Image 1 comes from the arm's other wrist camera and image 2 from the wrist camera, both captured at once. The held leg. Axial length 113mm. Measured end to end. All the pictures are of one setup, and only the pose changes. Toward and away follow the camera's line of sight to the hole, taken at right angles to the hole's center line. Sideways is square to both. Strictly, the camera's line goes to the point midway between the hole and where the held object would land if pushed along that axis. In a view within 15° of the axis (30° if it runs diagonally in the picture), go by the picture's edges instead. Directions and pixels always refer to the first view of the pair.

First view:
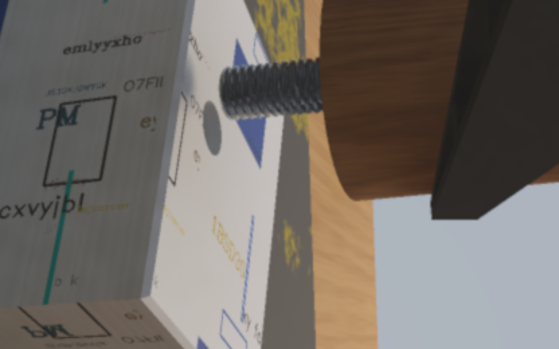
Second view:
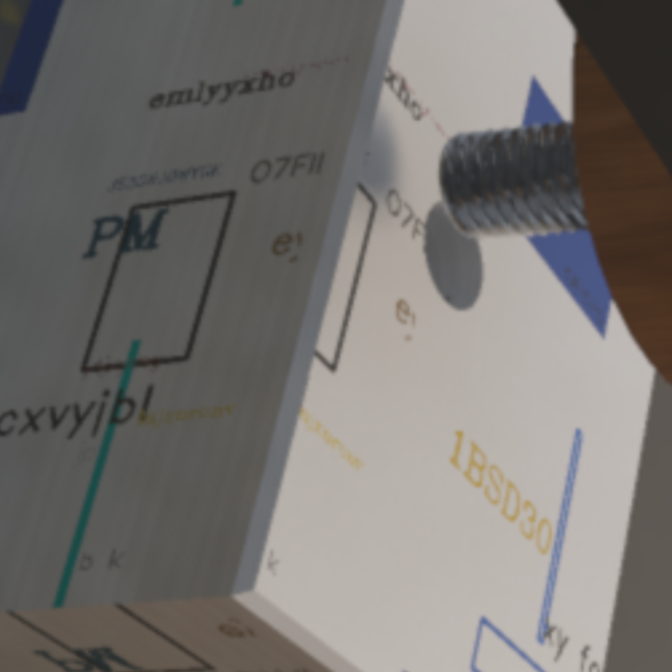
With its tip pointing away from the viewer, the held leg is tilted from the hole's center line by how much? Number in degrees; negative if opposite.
4
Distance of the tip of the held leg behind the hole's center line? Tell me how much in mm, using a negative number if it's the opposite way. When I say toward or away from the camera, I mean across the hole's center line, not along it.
-4.3
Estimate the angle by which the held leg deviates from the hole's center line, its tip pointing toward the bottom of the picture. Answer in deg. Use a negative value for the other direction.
-2
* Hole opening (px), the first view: (212, 128)

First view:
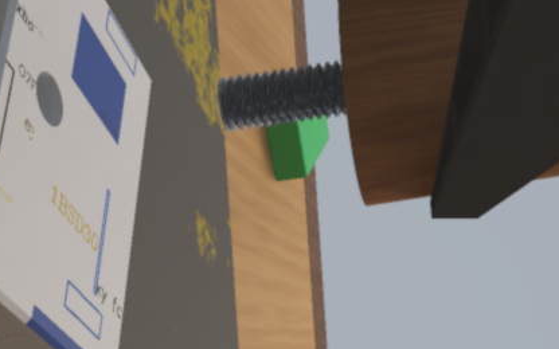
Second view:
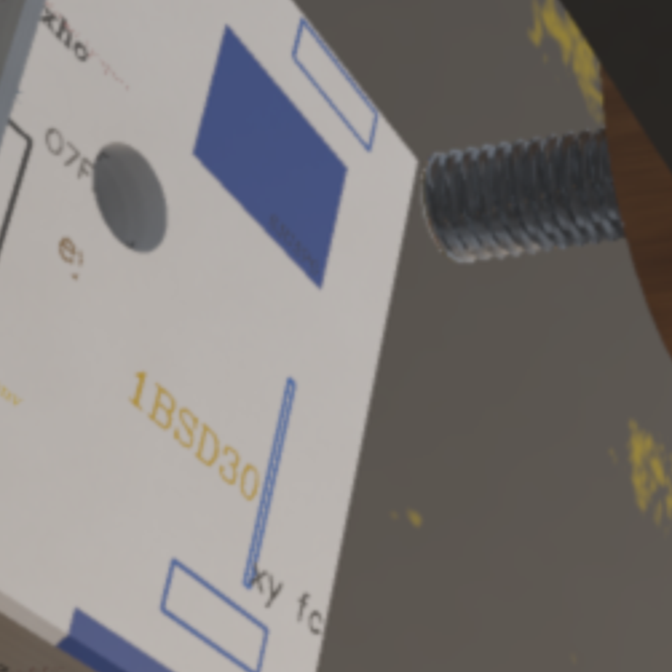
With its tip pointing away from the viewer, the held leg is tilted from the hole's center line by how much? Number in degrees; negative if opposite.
-3
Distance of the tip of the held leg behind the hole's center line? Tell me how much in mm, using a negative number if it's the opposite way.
-4.9
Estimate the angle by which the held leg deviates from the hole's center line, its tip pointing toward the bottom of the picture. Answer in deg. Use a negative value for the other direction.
-1
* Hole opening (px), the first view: (50, 99)

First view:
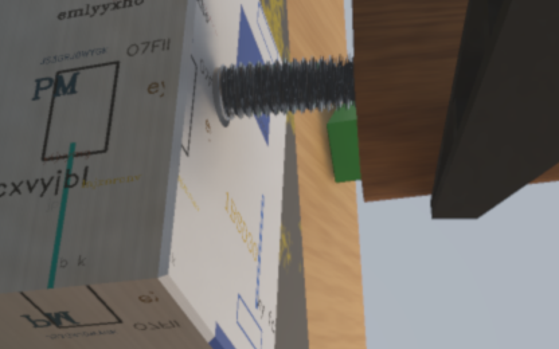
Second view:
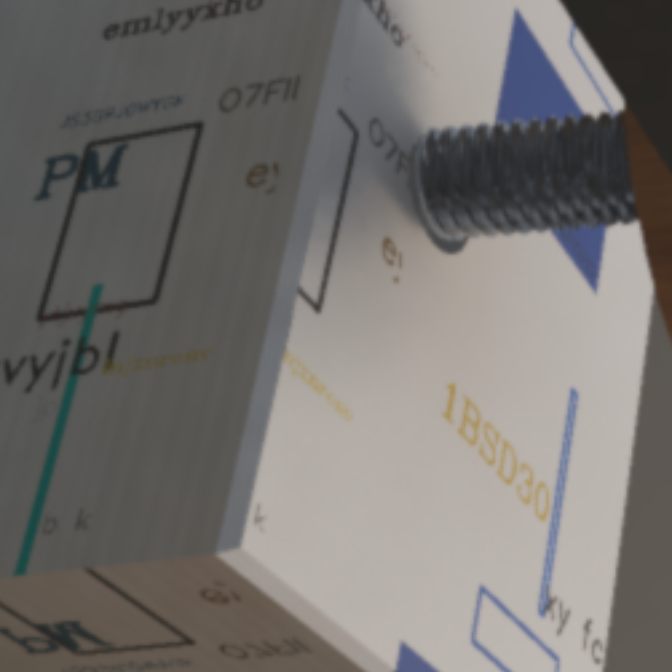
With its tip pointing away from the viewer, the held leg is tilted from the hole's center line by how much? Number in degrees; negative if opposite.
-6
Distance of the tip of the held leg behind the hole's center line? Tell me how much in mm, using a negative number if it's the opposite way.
-1.8
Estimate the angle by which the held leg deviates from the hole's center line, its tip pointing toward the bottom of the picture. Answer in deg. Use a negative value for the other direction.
-4
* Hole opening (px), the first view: (221, 97)

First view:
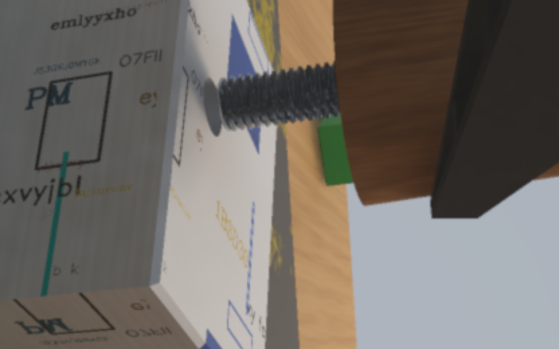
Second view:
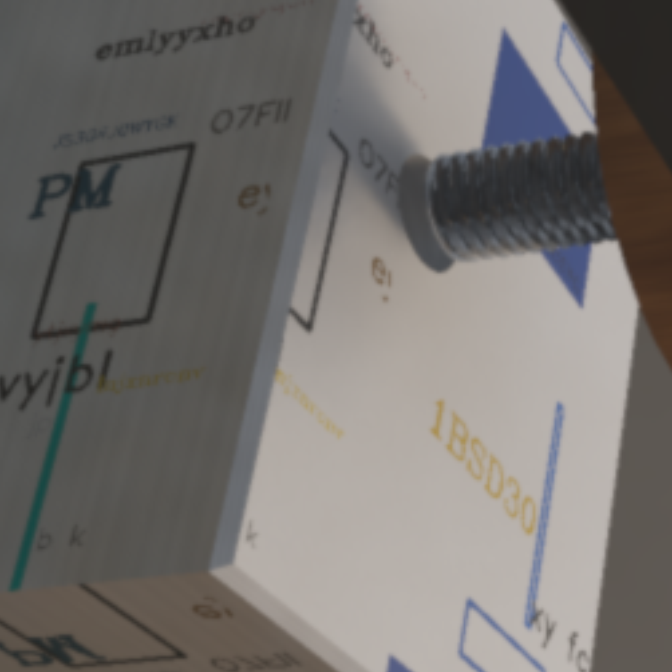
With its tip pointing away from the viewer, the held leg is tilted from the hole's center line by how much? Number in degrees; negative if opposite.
0
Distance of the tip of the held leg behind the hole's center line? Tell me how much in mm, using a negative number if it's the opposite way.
-0.1
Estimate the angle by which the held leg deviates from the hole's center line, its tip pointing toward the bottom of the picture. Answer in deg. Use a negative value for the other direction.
0
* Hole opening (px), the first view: (212, 107)
